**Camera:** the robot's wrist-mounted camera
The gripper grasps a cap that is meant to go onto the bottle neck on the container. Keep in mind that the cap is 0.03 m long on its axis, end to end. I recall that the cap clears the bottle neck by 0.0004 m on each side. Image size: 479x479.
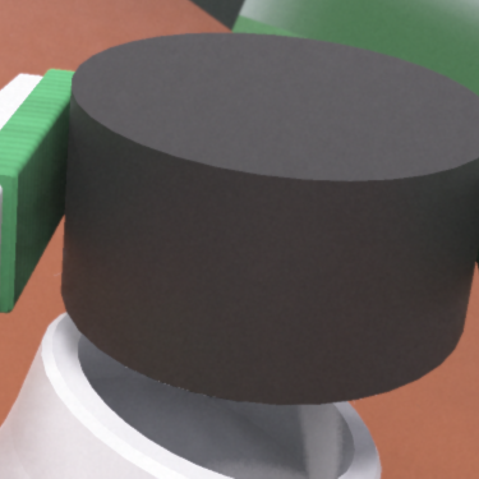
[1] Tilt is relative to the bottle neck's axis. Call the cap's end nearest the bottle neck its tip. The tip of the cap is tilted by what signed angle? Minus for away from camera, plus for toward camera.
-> -10°
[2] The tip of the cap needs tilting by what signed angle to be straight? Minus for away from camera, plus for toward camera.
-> +10°
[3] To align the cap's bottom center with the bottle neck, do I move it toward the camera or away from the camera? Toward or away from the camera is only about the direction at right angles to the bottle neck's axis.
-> Toward
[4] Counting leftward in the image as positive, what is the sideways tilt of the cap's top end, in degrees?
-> 16°
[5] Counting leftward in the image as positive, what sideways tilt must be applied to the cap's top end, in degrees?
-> -16°
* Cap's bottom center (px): (266, 288)
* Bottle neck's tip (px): (219, 391)
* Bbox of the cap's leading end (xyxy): [61, 203, 463, 405]
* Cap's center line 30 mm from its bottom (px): (288, 96)
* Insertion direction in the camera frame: [-0.41, 0.90, 0.16]
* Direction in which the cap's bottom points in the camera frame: [-0.13, 0.94, 0.32]
